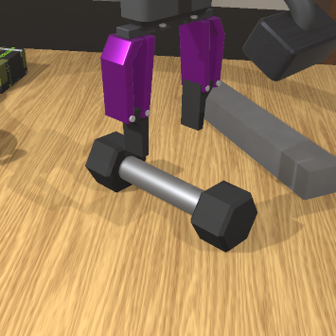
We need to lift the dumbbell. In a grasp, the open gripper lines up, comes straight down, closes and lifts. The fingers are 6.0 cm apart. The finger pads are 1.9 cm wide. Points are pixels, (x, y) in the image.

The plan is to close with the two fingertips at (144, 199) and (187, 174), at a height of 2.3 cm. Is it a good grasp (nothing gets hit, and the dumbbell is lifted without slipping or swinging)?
Yes
